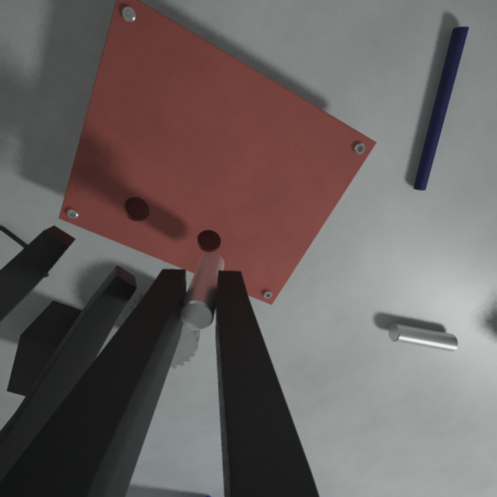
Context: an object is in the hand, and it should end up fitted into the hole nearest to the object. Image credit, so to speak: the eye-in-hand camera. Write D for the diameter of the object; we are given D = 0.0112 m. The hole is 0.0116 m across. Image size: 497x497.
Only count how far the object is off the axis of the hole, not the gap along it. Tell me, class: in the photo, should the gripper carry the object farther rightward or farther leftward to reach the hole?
It should carry it farther leftward.
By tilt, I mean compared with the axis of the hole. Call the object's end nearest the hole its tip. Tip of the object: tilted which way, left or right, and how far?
3.3° to the right
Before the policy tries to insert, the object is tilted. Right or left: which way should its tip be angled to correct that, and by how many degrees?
Left, 3.3 degrees
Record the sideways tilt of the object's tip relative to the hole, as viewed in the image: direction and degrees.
Right, 3.3°
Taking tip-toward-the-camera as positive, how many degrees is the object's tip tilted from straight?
-2.2 degrees
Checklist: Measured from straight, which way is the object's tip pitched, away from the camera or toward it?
The tip is pitched 2.2° away from the camera.
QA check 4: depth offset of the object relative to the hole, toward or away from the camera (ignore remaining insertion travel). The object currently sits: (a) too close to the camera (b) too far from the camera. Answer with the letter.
b
